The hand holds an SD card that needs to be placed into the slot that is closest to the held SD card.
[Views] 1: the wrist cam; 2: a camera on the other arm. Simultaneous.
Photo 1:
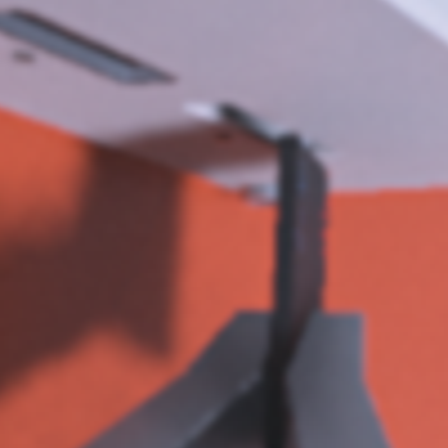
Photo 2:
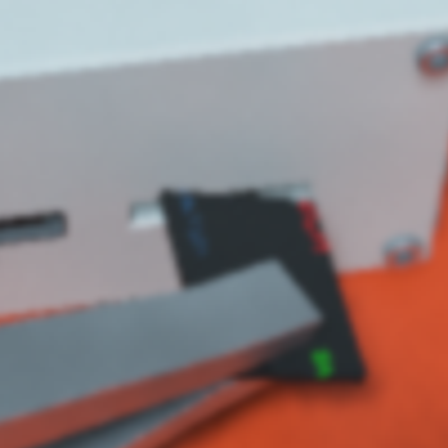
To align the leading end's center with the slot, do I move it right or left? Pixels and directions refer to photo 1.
left
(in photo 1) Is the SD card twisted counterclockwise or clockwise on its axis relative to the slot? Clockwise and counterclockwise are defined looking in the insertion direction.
clockwise
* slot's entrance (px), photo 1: (270, 133)
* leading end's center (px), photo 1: (306, 153)
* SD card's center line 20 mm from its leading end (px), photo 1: (298, 342)
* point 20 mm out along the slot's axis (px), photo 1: (258, 321)
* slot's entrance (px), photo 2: (222, 204)
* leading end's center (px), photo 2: (236, 198)
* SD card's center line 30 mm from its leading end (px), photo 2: (285, 366)
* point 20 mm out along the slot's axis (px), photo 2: (248, 313)
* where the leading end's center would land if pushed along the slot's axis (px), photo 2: (234, 187)
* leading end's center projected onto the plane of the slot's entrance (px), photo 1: (307, 135)
